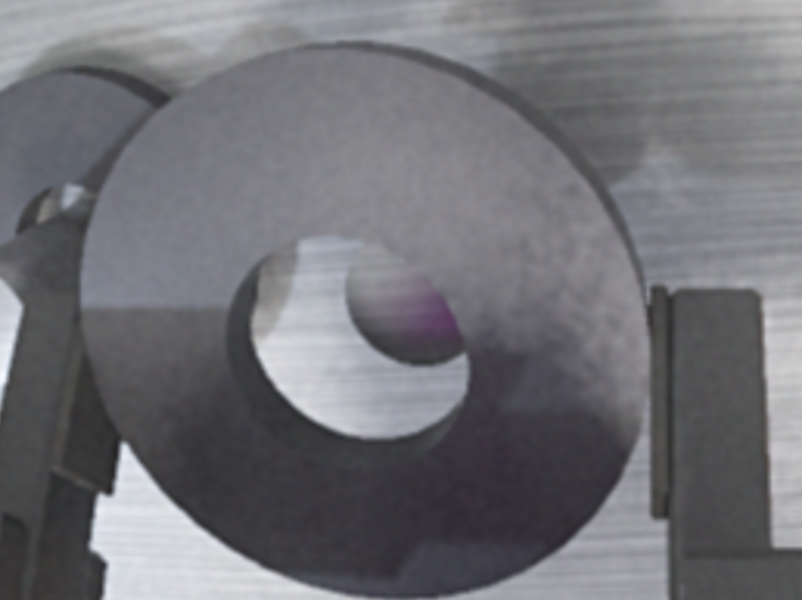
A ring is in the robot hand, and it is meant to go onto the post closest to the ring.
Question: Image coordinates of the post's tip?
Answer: [415, 299]

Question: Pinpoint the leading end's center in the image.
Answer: [361, 331]

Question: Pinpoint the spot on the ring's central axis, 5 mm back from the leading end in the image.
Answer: [346, 354]

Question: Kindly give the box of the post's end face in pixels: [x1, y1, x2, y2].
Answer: [344, 227, 488, 366]

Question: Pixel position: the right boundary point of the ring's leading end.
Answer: [650, 332]

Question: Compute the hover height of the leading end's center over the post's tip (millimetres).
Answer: 9.5 mm

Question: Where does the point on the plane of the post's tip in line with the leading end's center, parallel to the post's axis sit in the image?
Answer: [387, 294]

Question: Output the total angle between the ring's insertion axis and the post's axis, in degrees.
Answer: 0°
